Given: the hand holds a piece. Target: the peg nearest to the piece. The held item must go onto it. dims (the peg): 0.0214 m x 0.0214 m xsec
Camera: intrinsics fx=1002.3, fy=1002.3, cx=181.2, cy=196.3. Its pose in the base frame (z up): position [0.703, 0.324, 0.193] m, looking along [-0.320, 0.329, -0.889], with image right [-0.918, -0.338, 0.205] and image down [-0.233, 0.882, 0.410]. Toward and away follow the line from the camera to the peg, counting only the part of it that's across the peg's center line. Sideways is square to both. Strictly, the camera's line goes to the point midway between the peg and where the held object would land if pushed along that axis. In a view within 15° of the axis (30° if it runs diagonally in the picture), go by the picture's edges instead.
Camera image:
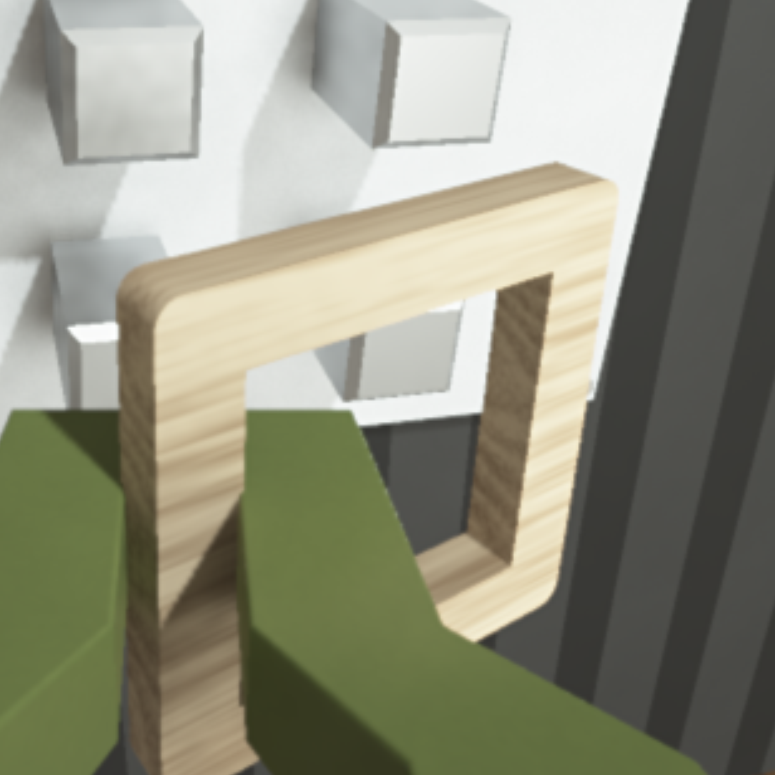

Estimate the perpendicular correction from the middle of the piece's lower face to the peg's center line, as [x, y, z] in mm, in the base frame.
[8.2, -3.5, 0.0]
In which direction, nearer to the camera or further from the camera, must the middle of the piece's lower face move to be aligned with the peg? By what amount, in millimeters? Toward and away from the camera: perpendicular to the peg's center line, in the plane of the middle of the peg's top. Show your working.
Leading end at [354, 448], peg at [135, 101]
Gap along the axis ≈ 75.8 mm
Pushed straight on, it lands at [177, 136]
Its miss has a component of 51.1 px further from the camera
Scale that way ≈ 6.09 px/mm
Offset = 51.1 / 6.09 = 8.4 mm
Answer: nearer, 8.4 mm
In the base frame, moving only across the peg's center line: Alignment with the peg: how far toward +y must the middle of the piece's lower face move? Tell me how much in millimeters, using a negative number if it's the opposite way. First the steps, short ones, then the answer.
Move to the right ≈ -3.2 mm, along [-0.69, -0.72, 0.00]
Move further from the camera ≈ -8.4 mm, along [-0.72, 0.69, 0.00]
y: -3.2 × -0.72 + -8.4 × 0.69 = -3.5 mm
Answer: -3.5
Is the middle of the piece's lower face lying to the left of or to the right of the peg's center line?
right
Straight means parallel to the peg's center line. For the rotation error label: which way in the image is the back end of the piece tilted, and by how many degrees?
Right, 18°
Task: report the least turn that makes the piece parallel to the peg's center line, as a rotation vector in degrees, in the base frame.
[-10, 16, 0]
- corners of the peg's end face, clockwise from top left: [76, 46], [193, 43], [190, 152], [78, 158]
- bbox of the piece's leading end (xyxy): [112, 156, 567, 758]
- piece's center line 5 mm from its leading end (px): [393, 479]
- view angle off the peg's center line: 21°
